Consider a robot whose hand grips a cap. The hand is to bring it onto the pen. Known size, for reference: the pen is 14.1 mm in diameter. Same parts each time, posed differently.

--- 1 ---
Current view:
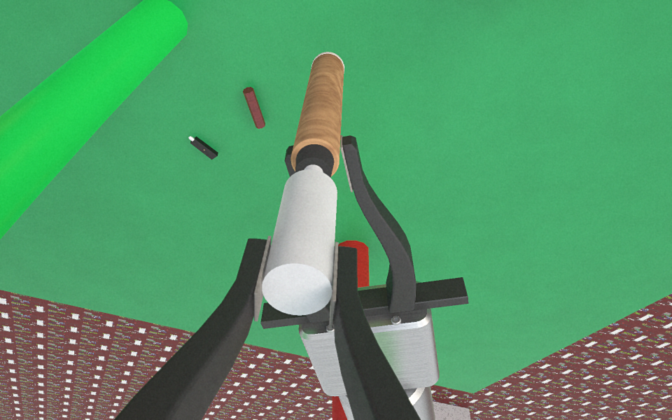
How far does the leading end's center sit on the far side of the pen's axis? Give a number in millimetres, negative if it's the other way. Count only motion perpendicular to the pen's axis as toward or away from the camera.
0.0
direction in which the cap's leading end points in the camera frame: [0.03, -0.56, 0.83]

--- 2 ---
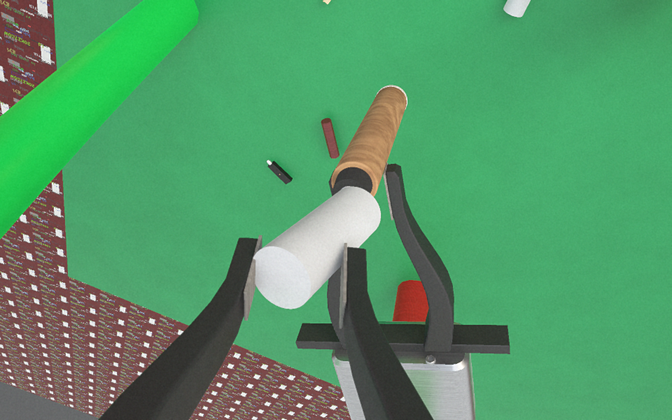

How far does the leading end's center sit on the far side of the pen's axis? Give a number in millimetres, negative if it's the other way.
-3.3
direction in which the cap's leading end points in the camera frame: [0.44, -0.36, 0.82]

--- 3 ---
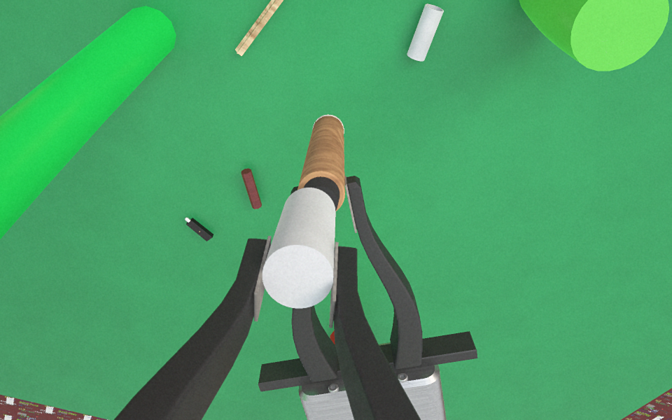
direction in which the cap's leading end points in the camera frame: [0.01, -0.34, 0.94]

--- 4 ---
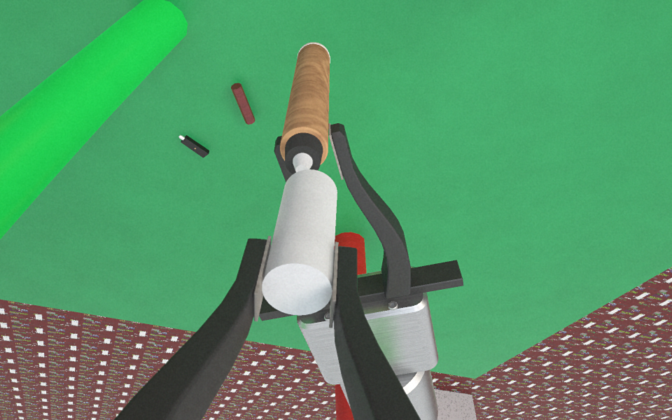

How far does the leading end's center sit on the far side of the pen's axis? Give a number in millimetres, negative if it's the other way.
2.3
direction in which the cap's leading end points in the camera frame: [0.03, -0.56, 0.83]

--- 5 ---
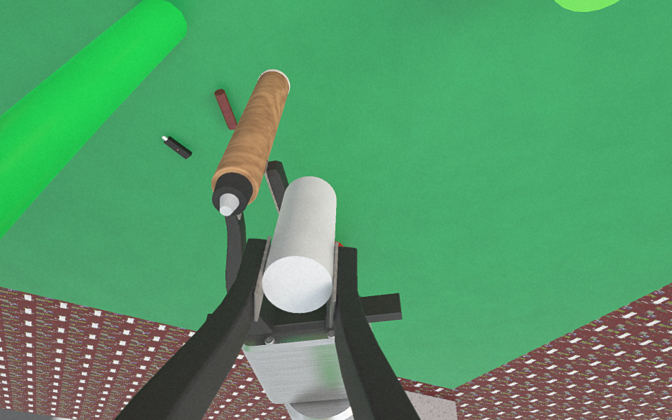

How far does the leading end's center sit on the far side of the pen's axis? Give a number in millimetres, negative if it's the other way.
-17.0
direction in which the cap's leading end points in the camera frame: [0.02, -0.48, 0.88]

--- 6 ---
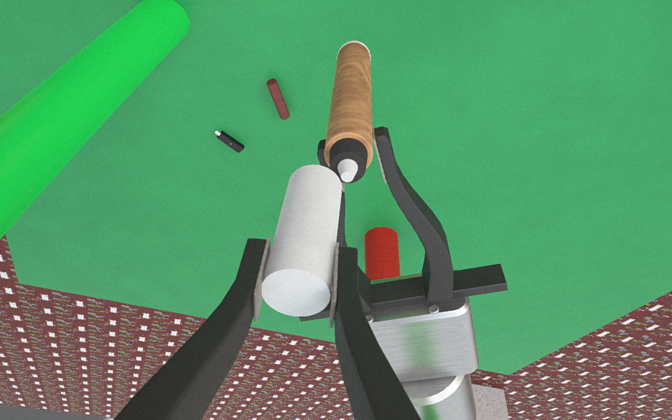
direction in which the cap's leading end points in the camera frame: [0.07, -0.62, 0.78]

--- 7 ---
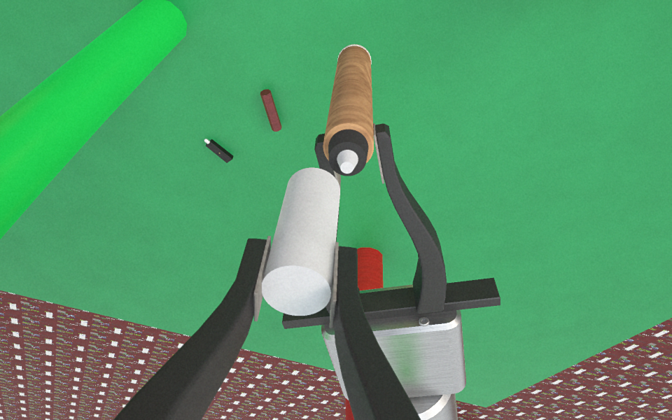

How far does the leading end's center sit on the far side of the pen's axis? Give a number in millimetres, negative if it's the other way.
8.7
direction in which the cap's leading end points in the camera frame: [0.06, -0.58, 0.81]

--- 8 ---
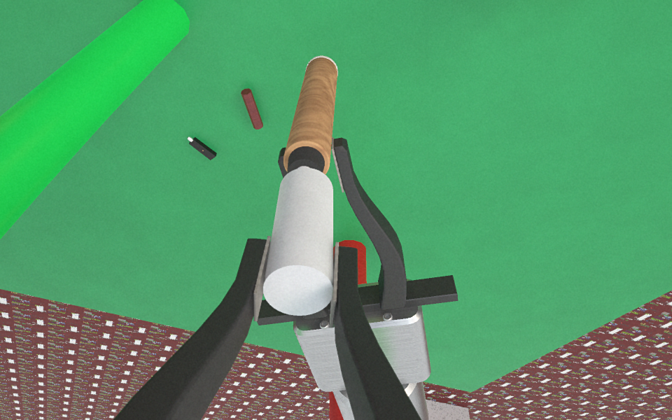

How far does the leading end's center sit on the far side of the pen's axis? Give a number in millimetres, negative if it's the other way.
-4.9
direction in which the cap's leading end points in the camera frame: [-0.01, -0.58, 0.82]
